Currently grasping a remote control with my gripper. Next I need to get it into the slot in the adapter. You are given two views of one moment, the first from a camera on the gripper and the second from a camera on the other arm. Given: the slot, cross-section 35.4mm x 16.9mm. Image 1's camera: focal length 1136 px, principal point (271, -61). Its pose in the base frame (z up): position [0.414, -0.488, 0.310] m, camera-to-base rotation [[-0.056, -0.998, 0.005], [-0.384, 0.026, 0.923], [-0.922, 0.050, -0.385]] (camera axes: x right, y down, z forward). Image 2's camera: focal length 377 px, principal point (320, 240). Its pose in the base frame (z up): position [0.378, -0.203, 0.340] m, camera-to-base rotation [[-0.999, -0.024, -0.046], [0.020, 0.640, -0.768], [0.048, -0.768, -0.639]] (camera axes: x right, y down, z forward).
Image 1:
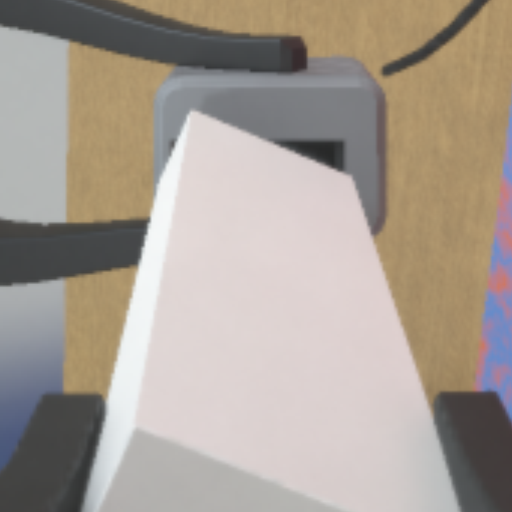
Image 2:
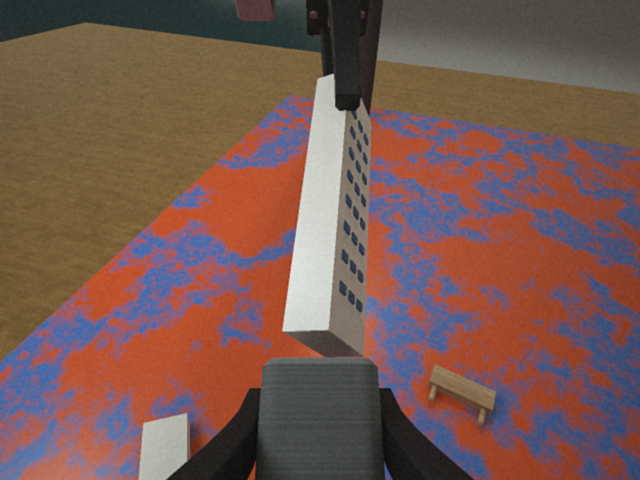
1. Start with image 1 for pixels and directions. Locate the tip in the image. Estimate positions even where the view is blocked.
(255, 179)
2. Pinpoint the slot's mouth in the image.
(257, 181)
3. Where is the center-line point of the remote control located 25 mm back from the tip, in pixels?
(257, 221)
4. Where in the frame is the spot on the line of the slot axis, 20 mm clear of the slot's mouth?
(256, 204)
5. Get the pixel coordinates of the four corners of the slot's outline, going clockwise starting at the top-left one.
(170, 140), (344, 139), (345, 223), (170, 224)
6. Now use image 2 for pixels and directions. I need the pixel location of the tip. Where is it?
(326, 345)
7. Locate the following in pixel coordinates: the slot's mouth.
(332, 368)
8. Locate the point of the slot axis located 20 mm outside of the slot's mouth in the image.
(331, 310)
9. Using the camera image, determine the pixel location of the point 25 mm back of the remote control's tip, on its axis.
(331, 278)
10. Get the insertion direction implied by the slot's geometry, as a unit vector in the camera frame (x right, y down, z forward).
[0.00, 0.88, -0.47]
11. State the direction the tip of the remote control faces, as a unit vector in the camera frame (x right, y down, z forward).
[-0.09, 0.87, -0.49]
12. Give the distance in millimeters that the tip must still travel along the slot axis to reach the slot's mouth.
7 mm
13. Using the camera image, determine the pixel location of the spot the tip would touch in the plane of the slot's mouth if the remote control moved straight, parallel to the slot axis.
(326, 368)
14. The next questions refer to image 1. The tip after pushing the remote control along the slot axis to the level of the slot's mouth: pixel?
(256, 171)
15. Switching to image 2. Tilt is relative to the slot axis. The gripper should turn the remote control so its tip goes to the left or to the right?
So the tip goes to the right.
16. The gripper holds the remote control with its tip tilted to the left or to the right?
The tip is tilted to the left.
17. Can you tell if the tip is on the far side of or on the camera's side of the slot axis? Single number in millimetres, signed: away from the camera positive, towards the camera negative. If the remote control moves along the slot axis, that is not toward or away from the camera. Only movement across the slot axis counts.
0
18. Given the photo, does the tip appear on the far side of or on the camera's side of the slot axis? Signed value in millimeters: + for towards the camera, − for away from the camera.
0
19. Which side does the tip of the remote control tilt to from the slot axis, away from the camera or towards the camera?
Towards
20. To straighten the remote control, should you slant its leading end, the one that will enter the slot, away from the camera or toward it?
away
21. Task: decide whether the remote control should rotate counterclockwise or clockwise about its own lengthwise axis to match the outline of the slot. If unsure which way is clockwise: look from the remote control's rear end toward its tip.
Counterclockwise
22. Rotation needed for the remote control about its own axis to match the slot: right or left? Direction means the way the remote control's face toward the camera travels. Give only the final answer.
Right
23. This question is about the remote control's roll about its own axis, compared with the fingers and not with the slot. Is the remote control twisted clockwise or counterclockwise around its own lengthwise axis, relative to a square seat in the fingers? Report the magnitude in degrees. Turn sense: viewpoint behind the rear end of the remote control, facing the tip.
24° clockwise
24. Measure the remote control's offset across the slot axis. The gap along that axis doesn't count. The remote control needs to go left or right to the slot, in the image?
Right
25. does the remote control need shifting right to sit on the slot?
yes
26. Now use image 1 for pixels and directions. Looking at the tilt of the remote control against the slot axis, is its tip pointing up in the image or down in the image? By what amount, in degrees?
5° up
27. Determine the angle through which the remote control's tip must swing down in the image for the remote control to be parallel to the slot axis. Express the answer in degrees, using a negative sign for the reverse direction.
5
